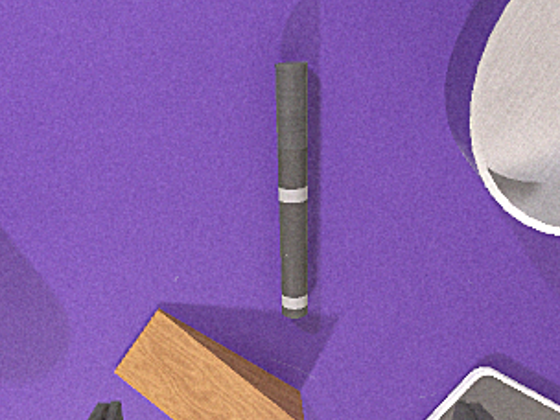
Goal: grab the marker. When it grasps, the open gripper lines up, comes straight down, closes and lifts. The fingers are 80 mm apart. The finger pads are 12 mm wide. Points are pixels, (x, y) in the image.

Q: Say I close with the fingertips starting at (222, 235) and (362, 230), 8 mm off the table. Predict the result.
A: It's held firmly, and lifts cleanly.
